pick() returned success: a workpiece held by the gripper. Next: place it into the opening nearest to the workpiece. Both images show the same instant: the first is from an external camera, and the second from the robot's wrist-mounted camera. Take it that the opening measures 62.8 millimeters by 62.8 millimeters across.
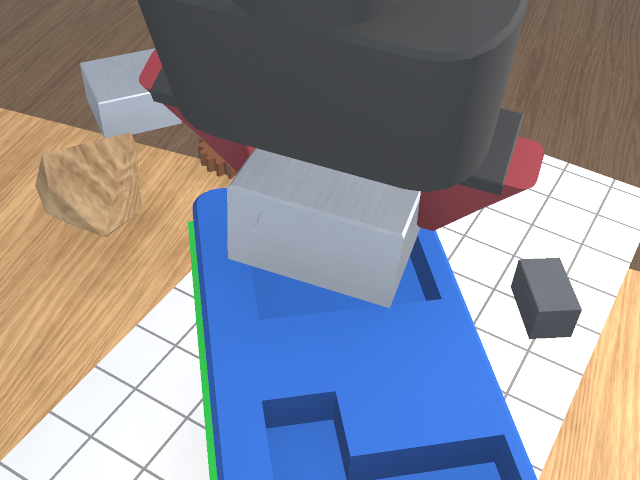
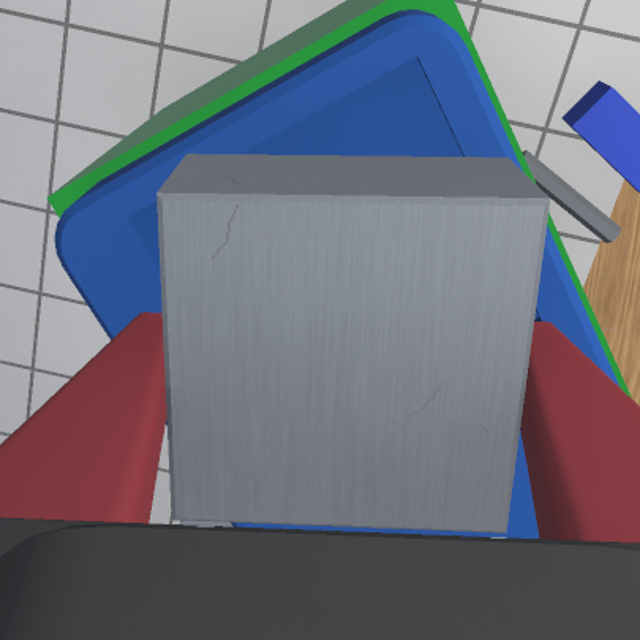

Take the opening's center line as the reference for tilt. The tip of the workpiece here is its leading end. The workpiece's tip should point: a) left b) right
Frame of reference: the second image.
b
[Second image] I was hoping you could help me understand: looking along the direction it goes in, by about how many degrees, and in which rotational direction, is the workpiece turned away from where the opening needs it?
29° clockwise
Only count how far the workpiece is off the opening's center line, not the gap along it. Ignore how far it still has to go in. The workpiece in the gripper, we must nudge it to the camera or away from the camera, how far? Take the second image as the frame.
To the camera, 1.7 mm.
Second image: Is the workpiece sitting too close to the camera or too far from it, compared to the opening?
Too far
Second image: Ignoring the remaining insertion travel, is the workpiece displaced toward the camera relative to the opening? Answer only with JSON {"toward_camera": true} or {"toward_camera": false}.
{"toward_camera": false}
